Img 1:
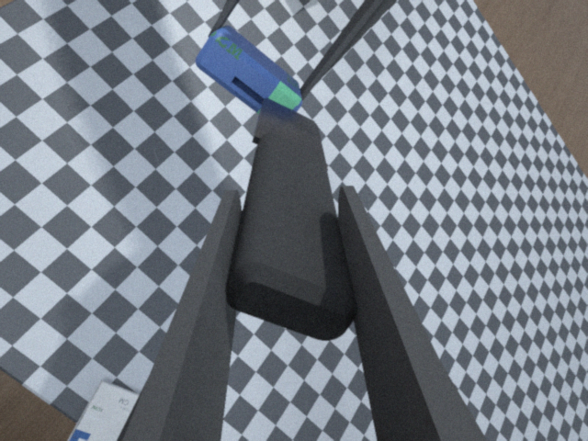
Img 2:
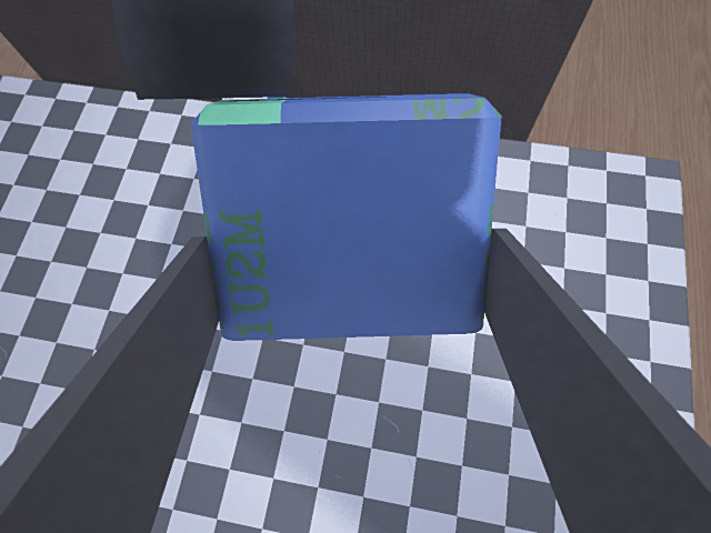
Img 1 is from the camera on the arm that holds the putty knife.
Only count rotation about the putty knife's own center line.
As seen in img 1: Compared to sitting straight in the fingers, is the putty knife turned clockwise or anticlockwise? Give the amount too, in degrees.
clockwise, 28°
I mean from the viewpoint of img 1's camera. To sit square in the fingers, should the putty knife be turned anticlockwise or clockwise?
anticlockwise
